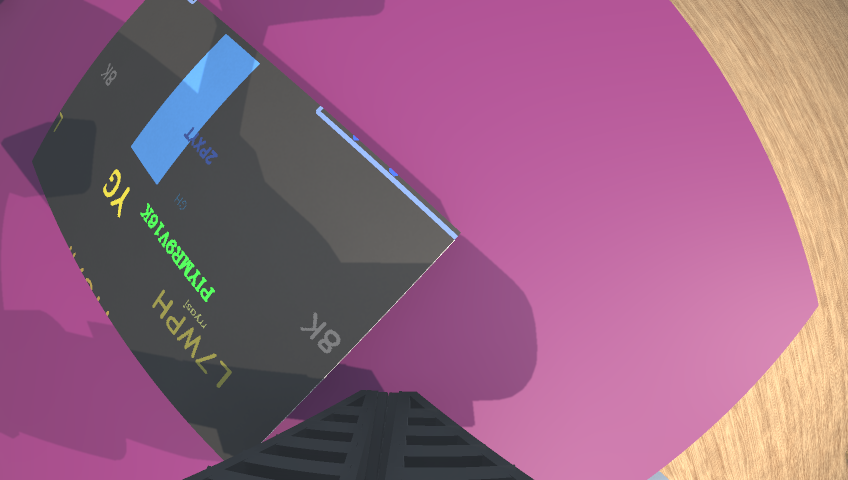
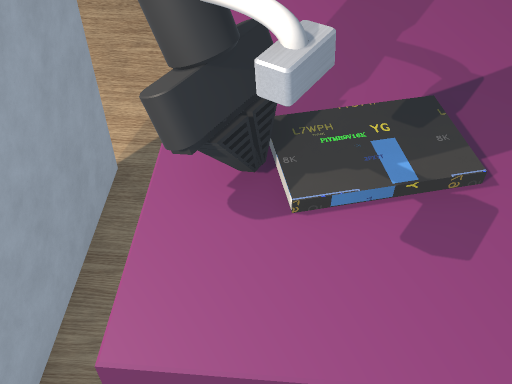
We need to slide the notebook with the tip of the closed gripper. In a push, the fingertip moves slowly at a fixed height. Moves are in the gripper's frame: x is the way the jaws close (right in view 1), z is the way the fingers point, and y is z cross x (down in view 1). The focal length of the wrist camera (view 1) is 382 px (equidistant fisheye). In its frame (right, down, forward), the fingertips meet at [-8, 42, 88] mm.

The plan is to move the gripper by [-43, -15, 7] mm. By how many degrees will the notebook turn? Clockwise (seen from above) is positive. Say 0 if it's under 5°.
12

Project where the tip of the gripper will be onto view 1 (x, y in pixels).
[230, 339]

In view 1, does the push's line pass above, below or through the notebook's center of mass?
Below it
